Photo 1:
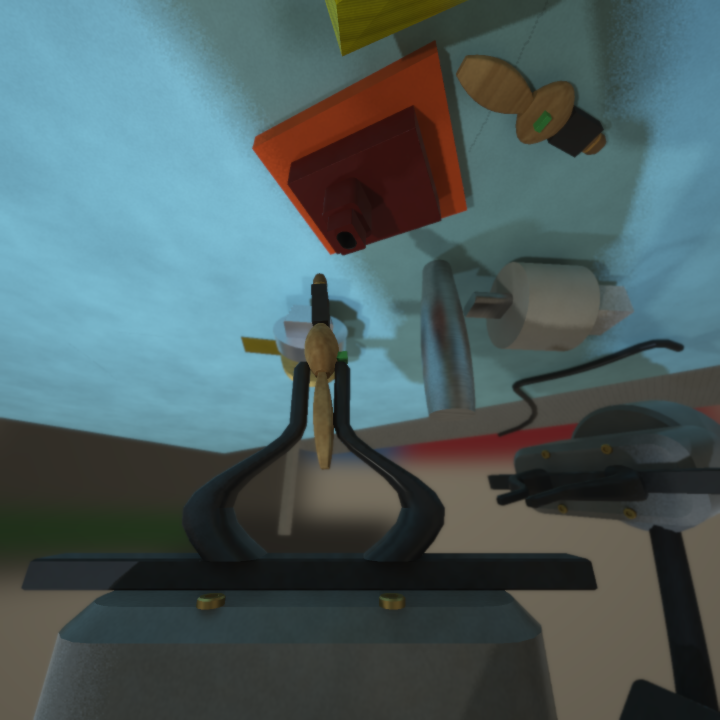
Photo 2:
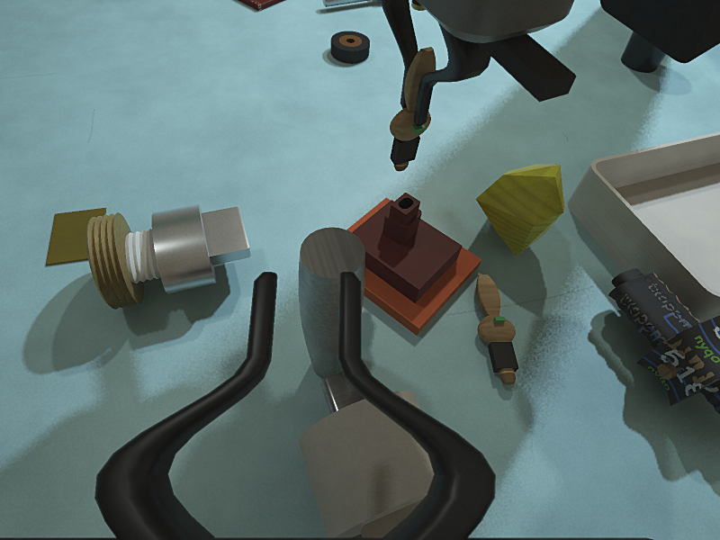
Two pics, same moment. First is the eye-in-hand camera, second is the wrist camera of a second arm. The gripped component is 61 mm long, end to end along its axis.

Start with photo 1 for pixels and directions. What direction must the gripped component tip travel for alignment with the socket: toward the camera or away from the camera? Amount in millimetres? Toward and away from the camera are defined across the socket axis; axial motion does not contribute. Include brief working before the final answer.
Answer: Photo 1: tip at [320, 277], socket at [346, 240]
Photo 2: tip at [400, 168], socket at [405, 203]
Let g be the gap along the axis, d the offset away from photo 1's camera, and s the offset to the right in photo 1
s ≈ -8.1 mm
In photo 1 it looks 12.3 mm out along the axis: 0.7 g + 0.71 d + 0.03 s = 12.3
In photo 2 it looks 15.3 mm out along the axis: 0.71 g - 0.35 d - 0.61 s = 15.3
Solving: g = 15.7 mm, d = 2.2 mm
Answer: Toward, 2.2 mm

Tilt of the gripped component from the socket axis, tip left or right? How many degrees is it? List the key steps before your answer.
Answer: Tip at [320, 277]
50 mm back along its center line: [324, 426]
If it were straight, that would be at [306, 425]
The difference has a component of 17.4 px right
At about 3.73 px/mm, that's 17.4 / 3.73 = 4.7 mm
Its rear end leans asin(4.7 / 50) = 5° that way, so its tip points left
Answer: Left, 5 deg

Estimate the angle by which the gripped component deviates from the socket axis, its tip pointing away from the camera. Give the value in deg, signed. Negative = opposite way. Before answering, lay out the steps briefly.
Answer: If it were straight, the gripped component would be seen about 51° from end-on
It's seen about 52° from end-on
Its rear end leans 52 - 51 = 1° away from the camera, so its tip points toward the camera
Answer: -1

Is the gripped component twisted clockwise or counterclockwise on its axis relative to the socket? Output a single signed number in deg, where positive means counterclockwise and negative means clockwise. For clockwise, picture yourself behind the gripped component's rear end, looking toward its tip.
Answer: -24
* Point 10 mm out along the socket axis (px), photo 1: [345, 262]
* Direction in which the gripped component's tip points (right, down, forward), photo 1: [-0.07, -0.91, 0.41]
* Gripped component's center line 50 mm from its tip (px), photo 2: [420, 76]
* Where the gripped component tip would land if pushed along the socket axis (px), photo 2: [395, 192]
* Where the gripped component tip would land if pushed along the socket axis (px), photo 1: [323, 242]
